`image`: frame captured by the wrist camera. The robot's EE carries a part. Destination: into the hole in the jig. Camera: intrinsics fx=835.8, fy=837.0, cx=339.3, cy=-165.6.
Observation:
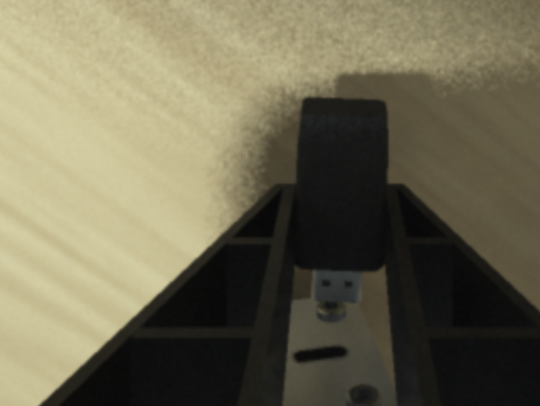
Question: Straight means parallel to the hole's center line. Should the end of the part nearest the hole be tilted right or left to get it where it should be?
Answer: right
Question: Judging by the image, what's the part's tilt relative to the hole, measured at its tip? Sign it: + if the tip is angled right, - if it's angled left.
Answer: -2°
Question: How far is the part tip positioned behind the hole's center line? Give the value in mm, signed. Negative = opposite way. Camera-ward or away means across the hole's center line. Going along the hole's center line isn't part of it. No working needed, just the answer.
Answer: 4.5
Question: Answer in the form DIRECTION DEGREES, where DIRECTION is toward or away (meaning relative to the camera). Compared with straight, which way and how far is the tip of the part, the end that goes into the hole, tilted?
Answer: away 2
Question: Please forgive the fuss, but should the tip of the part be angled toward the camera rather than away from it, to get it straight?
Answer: Yes
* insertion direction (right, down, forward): [-0.01, 1.00, 0.01]
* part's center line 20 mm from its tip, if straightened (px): [337, 178]
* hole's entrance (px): [320, 354]
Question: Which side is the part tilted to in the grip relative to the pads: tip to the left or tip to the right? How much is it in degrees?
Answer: left, 2 degrees
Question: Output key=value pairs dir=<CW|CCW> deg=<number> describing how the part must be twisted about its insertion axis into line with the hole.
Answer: dir=CCW deg=13
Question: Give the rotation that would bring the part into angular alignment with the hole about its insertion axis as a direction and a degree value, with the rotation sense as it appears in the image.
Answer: anticlockwise 13 deg
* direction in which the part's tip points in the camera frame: [-0.04, 1.00, 0.05]
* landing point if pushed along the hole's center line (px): [336, 337]
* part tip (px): [336, 298]
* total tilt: 3 degrees
